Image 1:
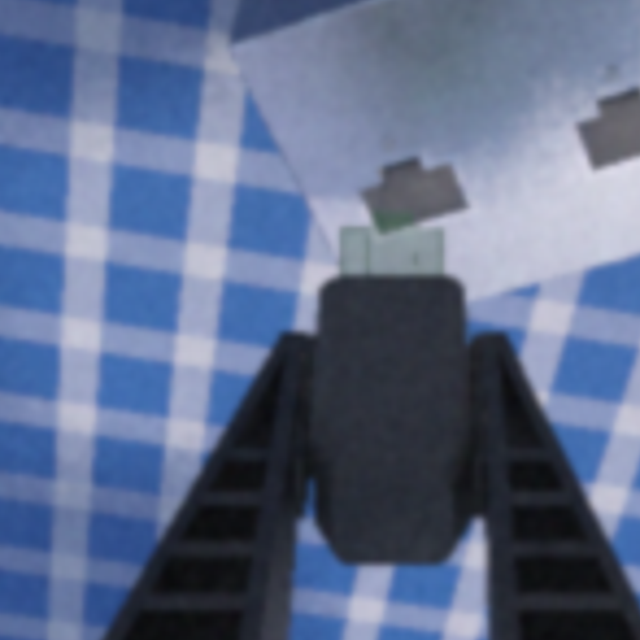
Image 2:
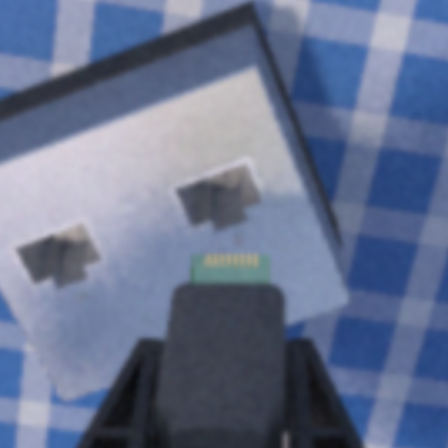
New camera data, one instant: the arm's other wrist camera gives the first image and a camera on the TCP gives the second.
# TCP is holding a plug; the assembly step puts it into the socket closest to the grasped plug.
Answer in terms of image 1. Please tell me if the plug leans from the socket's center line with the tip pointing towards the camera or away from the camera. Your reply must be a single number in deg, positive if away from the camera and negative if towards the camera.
1.5
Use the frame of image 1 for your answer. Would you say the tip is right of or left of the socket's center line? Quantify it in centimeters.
Left, 0.22 cm
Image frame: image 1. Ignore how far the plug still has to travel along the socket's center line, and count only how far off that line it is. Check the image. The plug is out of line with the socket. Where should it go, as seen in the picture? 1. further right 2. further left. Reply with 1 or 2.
1
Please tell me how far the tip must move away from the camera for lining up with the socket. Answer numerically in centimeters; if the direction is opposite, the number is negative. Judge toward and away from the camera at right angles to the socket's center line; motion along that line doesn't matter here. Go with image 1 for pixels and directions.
0.43
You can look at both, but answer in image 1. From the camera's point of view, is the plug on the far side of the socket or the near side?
The near side
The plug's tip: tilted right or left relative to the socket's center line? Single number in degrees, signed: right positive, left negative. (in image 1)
-2.8
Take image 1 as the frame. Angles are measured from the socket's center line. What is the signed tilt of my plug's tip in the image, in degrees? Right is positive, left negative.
-2.8°
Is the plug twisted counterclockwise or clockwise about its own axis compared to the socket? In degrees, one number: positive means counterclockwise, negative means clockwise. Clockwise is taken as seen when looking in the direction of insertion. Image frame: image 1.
-21.0
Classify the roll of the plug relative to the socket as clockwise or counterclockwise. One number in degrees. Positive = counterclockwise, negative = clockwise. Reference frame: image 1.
-21.0
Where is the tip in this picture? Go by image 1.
[392, 249]
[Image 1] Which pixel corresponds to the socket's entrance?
[414, 199]
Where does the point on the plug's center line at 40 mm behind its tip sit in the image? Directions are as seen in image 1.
[392, 483]
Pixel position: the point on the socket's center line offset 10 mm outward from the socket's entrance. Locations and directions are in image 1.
[411, 245]
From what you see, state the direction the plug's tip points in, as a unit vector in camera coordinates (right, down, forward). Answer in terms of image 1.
[-0.02, -0.61, 0.79]
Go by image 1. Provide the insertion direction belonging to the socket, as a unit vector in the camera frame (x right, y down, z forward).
[0.03, -0.62, 0.78]
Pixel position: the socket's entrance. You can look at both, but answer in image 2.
[218, 195]
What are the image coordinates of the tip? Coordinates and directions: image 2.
[232, 272]
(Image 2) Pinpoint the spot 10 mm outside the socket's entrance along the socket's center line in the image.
[219, 223]
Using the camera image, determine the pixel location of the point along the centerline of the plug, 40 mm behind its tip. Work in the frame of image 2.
[221, 434]
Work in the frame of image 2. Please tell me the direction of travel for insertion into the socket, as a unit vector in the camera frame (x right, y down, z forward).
[-0.03, -0.53, 0.85]
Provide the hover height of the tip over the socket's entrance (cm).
1.74 cm
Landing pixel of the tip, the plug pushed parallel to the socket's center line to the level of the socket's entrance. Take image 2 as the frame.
[230, 220]
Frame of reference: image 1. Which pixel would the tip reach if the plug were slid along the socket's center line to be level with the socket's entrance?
[399, 168]
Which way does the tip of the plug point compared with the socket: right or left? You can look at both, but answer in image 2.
Right
